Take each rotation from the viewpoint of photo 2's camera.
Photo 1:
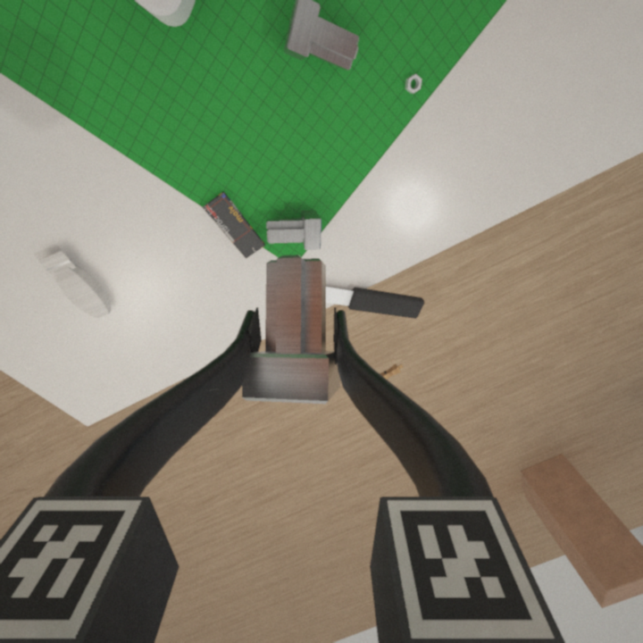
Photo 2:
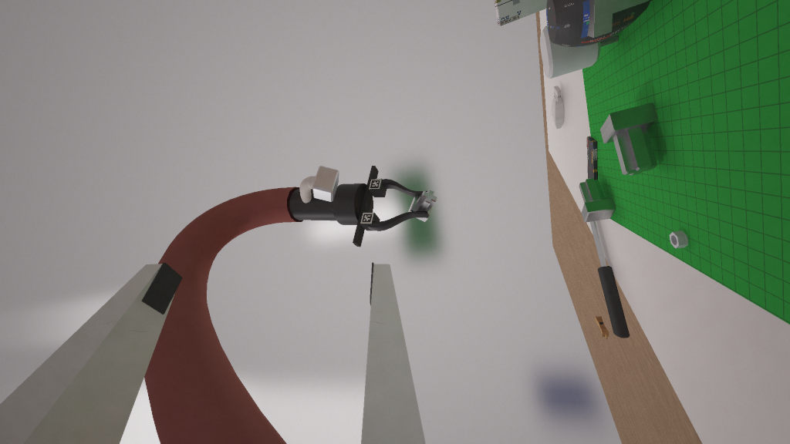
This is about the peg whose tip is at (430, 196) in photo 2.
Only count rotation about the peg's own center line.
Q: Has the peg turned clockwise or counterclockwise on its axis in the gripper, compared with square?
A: clockwise
